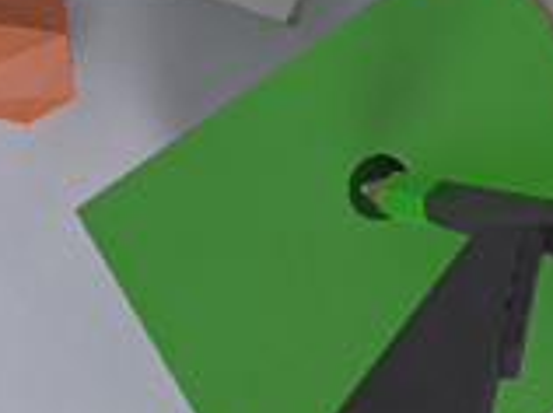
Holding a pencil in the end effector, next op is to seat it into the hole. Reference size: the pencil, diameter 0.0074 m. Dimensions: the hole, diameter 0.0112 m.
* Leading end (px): (363, 187)
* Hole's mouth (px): (379, 187)
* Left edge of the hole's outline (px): (347, 187)
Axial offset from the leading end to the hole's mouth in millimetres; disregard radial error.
Hard to tell when looking along the axis: probably 0 to 22 mm. A side view would help.
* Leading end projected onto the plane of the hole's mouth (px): (366, 185)
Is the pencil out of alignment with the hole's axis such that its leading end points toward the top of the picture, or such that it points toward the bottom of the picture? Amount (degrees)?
Down, 1°
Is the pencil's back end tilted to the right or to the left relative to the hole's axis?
Right
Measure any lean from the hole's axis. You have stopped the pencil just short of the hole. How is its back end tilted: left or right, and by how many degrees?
Right, 30°
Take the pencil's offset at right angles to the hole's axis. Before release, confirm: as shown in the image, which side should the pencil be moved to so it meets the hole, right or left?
Right
